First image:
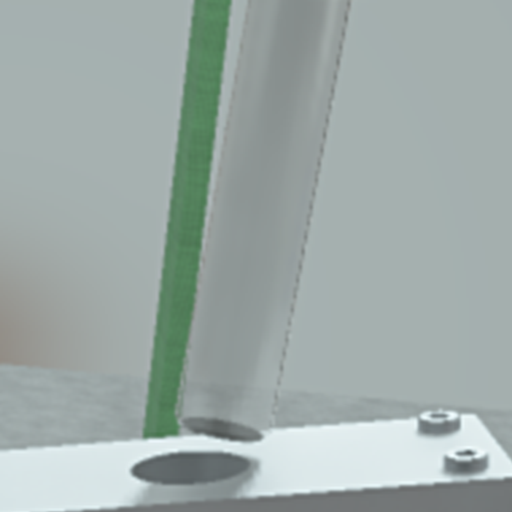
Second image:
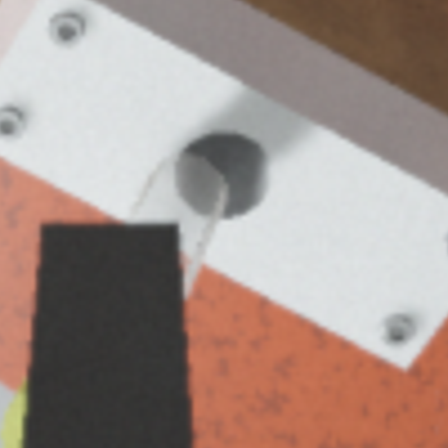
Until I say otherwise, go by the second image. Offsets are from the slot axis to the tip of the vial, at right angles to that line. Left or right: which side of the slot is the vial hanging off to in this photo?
left

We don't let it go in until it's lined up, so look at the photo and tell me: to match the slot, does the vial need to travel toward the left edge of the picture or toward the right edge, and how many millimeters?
Toward the right edge, 5 mm

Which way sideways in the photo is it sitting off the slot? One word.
left

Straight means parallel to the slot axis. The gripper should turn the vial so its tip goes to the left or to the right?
So the tip goes to the left.

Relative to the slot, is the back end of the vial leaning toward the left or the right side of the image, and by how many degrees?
Toward the left side, 12 degrees

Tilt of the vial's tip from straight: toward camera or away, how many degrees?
Away, 7°

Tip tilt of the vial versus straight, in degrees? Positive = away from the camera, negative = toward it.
+7°
